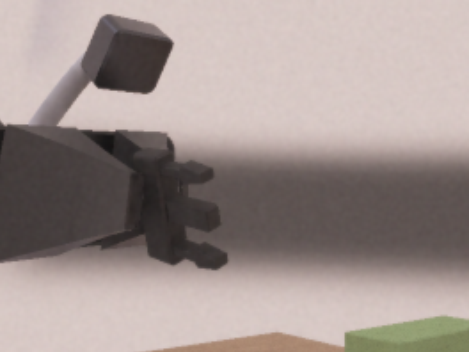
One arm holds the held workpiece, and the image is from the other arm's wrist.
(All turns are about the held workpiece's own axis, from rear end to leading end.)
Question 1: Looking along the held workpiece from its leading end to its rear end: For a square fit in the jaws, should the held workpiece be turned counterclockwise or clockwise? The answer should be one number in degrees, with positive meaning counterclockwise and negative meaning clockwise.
-20
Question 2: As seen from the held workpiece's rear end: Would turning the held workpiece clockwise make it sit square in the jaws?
no
